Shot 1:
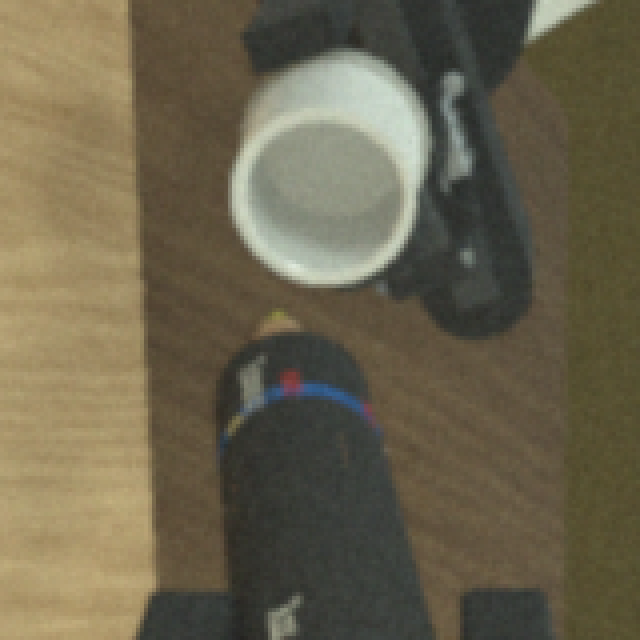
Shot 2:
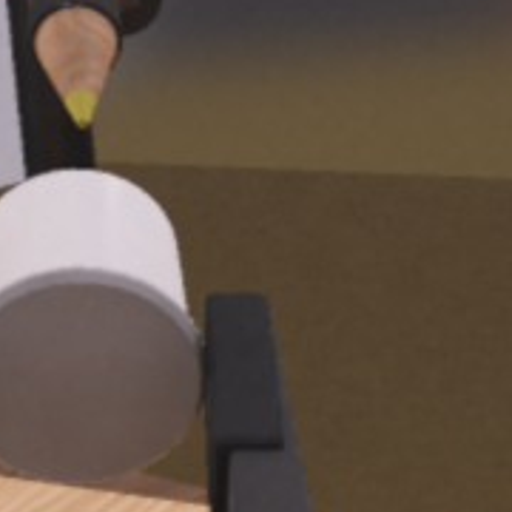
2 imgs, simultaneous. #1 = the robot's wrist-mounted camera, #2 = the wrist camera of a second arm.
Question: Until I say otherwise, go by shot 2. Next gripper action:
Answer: Swing the gripped marker's rear end 9° away from the camera, pivoting on its leading end. Then push it straight in.
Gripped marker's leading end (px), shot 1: [277, 318]
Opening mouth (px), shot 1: [323, 198]
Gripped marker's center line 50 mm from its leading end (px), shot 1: [306, 487]
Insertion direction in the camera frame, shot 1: [0.00, -0.46, 0.89]
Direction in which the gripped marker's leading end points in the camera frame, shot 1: [-0.16, -0.43, 0.89]
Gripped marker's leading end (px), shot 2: [82, 123]
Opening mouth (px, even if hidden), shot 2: [76, 260]
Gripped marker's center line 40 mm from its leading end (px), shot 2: [73, 12]
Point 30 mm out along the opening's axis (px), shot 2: [74, 165]
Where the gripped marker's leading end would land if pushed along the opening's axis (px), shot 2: [88, 271]
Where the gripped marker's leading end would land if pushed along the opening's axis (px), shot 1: [307, 192]
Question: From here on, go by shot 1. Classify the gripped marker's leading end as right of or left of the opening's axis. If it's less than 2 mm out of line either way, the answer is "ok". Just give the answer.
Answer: Left
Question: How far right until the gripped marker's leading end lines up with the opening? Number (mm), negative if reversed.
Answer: 2.5
